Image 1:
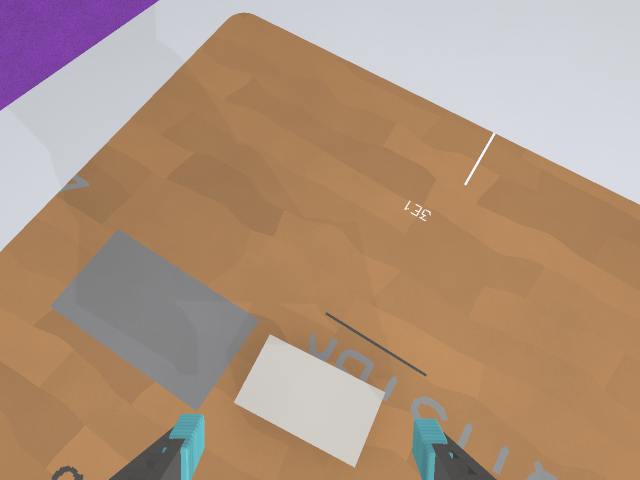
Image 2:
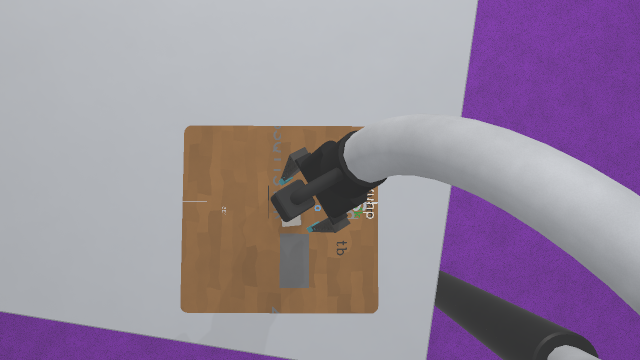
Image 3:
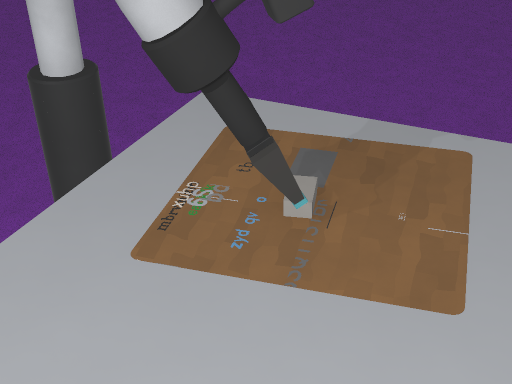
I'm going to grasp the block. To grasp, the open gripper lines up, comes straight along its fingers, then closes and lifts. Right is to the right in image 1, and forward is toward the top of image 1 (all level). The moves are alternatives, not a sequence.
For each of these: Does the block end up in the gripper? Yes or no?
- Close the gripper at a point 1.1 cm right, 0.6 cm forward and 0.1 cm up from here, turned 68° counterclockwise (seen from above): No
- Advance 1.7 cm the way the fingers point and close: Yes
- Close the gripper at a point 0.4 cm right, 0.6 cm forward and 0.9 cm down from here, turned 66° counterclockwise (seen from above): Yes
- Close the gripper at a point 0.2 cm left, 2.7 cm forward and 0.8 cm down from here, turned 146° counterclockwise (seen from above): No
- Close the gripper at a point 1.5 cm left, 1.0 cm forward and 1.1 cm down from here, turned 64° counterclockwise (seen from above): Yes
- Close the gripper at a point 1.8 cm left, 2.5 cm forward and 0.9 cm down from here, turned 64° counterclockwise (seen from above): Yes
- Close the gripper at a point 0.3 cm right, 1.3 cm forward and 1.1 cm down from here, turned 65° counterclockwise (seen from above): Yes
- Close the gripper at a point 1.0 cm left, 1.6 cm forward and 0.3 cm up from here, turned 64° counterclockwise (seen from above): No
